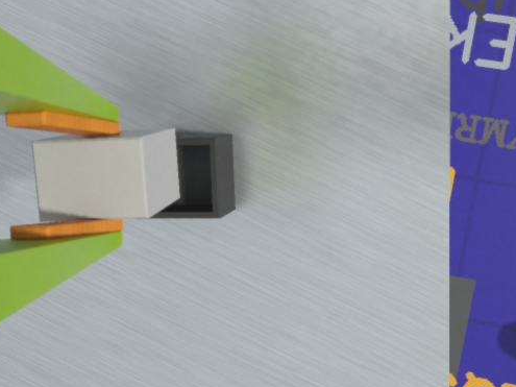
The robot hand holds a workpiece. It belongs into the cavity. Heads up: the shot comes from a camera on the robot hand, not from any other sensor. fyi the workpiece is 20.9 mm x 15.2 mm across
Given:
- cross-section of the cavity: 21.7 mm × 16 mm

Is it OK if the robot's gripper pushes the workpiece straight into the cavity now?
Not yet. Swing the workpiece's tail end 2° up in the image and 5° away from the camera, pivoting on its leading end. Move the workpiece 5 mm down in the image and 1 mm toward the camera. Then push it straight in.
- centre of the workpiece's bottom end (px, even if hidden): (130, 164)
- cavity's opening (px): (167, 179)
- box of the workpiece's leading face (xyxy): [83, 130, 178, 198]
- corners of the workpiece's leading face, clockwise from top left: (83, 133), (173, 130), (178, 195), (89, 198)
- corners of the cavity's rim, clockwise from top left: (122, 146), (209, 144), (212, 212), (126, 212)
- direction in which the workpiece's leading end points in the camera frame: [0.07, -0.17, 0.98]
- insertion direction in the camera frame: [0.17, -0.16, 0.97]
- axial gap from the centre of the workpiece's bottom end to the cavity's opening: 17 mm
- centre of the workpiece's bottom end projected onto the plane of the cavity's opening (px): (156, 158)
